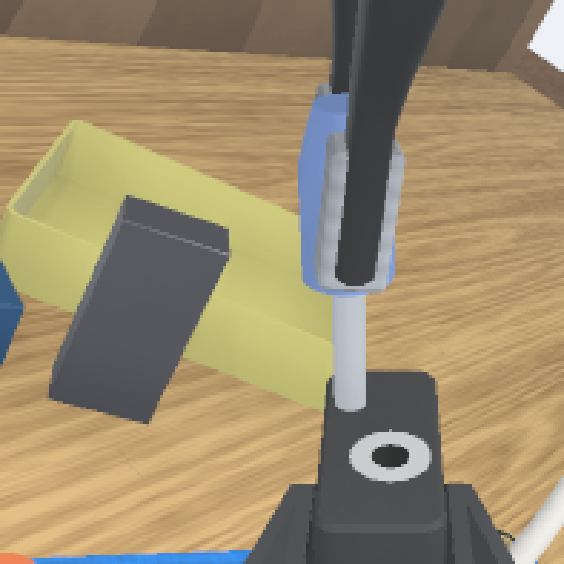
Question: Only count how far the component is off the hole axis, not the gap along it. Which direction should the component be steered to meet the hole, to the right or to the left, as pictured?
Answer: It should be steered to the right.
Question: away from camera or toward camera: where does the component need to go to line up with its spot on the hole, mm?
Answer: toward camera, 4 mm
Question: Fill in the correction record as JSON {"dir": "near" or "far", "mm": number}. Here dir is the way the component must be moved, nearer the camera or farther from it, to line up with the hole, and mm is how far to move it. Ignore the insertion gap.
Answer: {"dir": "near", "mm": 4}
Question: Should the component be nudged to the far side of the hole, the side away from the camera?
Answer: No
